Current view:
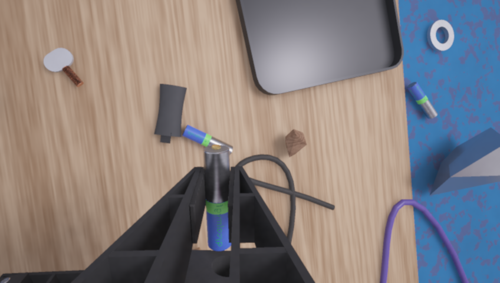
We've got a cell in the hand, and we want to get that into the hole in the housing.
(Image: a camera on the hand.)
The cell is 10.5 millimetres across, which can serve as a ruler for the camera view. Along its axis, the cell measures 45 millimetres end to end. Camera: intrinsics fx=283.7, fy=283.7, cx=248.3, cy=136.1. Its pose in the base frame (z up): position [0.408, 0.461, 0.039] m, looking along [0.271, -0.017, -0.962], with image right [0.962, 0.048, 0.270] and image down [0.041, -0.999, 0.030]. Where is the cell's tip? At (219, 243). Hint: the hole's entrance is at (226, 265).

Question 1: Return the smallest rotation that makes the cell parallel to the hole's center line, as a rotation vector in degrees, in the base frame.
[2, 2, -7]
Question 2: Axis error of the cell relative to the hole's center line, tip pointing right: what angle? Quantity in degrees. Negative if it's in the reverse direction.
+7
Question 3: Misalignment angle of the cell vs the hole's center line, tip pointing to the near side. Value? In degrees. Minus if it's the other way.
+1
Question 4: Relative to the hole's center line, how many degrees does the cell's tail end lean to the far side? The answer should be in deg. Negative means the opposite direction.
+1
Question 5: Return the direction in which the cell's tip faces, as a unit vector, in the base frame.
[0.12, -0.96, -0.24]
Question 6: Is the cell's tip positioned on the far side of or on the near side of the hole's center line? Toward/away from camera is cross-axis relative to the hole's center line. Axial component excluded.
far side
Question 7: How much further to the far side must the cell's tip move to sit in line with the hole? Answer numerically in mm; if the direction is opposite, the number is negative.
-9.2
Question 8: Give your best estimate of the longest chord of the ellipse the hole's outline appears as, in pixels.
29
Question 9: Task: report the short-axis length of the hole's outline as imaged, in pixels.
21
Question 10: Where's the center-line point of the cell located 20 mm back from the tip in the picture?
(218, 202)
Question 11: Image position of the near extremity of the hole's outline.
(225, 276)
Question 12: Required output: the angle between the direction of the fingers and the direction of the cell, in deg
90
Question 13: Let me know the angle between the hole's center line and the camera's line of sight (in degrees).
49
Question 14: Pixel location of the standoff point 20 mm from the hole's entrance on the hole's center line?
(231, 223)
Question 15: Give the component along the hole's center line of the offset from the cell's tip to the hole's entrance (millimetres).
3.2
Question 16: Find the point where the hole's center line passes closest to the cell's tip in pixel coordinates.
(227, 259)
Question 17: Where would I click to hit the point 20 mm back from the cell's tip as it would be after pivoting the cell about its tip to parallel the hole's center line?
(224, 203)
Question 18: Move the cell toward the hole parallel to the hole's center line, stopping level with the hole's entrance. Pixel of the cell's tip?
(219, 249)
